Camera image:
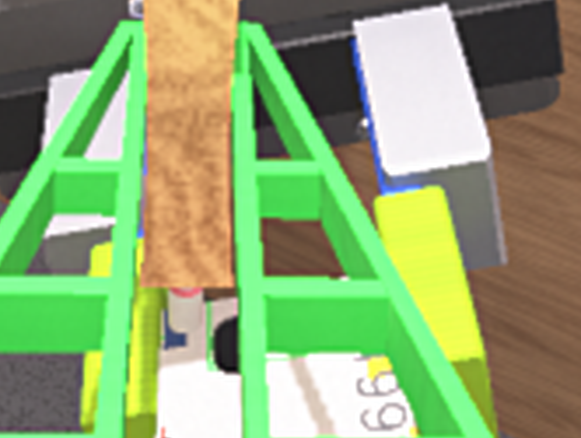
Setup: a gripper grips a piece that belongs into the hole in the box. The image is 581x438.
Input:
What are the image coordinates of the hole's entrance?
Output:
[236, 344]
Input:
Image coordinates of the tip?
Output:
[185, 310]
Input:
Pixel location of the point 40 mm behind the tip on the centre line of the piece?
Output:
[189, 45]
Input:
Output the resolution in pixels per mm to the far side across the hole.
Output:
5.9
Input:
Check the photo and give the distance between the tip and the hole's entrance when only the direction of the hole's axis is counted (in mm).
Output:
3.8 mm
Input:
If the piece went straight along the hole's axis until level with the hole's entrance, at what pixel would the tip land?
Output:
[191, 333]
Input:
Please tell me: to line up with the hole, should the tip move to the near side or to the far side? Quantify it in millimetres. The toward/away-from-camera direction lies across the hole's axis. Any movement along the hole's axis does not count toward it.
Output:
near side, 4.1 mm
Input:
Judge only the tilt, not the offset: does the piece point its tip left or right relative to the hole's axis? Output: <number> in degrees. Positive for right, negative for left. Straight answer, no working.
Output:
-12
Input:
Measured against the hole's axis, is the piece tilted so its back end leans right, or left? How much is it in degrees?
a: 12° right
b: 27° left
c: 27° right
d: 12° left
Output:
a
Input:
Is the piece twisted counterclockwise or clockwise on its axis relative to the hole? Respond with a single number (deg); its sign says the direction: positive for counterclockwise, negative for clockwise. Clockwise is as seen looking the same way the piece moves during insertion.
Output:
0
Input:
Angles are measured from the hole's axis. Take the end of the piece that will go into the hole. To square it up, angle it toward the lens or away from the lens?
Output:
Toward the lens
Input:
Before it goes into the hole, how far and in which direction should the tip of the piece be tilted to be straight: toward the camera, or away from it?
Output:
3° toward the camera
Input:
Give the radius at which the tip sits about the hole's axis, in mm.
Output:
6.8 mm
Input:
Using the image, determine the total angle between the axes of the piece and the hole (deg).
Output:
12°
